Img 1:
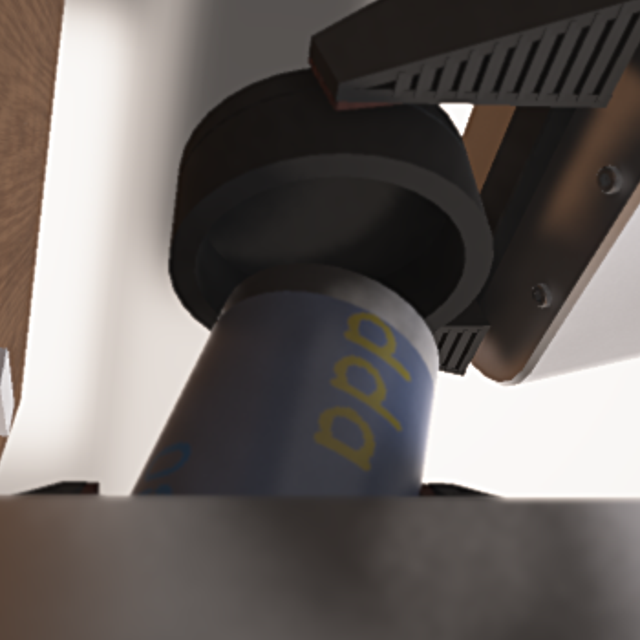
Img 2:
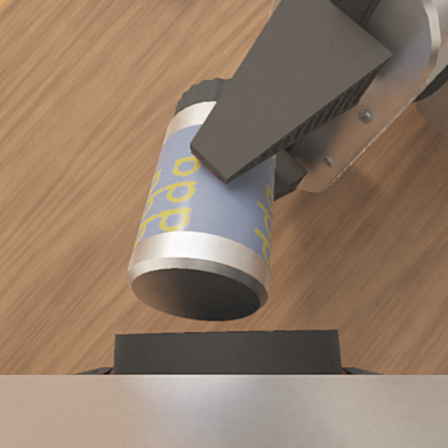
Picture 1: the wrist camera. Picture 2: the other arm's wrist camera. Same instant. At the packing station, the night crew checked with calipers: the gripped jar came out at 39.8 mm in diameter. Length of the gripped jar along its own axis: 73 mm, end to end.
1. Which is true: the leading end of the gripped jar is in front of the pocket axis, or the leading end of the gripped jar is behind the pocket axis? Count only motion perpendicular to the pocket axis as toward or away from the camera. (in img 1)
Behind

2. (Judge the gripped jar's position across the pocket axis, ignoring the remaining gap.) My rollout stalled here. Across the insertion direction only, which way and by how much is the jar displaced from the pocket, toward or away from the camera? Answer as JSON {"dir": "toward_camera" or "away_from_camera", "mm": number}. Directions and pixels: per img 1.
{"dir": "away_from_camera", "mm": 8.3}

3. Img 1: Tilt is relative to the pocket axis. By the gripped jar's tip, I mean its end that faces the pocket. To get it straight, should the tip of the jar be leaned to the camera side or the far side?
Lean it 12° to the camera side.

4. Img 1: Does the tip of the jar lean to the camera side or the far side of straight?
It leans to the far side, by 12°.

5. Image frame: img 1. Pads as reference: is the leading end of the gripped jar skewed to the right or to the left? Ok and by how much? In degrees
Right, 17°

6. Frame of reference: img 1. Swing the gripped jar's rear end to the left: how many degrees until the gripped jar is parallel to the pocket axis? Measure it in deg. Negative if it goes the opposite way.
-16

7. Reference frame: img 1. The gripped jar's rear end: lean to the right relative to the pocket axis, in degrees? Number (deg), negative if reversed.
-16
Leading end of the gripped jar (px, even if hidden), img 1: (328, 341)
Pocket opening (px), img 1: (329, 273)
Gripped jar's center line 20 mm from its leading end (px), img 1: (300, 430)
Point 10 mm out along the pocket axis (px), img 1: (333, 318)
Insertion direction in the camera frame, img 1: [0.00, -0.71, 0.70]
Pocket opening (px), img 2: (226, 331)
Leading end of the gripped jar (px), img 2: (195, 298)
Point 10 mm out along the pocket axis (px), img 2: (225, 294)
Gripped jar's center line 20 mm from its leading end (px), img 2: (205, 237)
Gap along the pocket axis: 9.1 mm
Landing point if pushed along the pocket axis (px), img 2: (195, 332)
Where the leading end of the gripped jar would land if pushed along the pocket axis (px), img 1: (325, 300)

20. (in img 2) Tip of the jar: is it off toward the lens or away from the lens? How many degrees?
Toward the lens, 18°

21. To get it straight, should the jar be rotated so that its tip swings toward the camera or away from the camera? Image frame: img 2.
Away from the camera

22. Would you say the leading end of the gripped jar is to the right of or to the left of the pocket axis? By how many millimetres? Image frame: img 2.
Left, 8.4 mm
